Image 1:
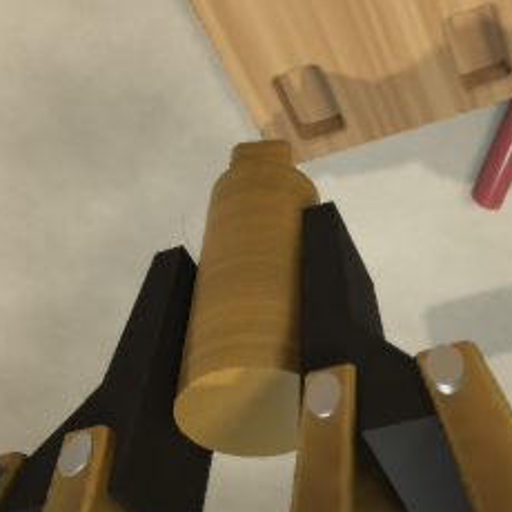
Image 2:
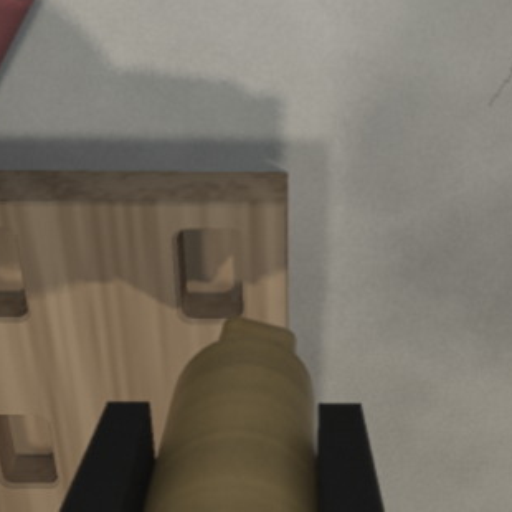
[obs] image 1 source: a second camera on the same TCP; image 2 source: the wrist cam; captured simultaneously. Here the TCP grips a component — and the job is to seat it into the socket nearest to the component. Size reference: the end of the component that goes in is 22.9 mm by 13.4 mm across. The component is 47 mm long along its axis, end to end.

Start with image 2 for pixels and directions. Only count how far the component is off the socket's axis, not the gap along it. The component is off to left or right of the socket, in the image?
Right
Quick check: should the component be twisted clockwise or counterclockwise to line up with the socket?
counterclockwise
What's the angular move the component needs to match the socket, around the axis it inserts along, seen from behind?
15.9 degrees counterclockwise
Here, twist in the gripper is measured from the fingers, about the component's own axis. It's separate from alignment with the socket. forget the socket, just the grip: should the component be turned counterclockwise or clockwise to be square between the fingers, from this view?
counterclockwise
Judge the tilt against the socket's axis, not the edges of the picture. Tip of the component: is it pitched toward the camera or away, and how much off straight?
Away, 5.5°
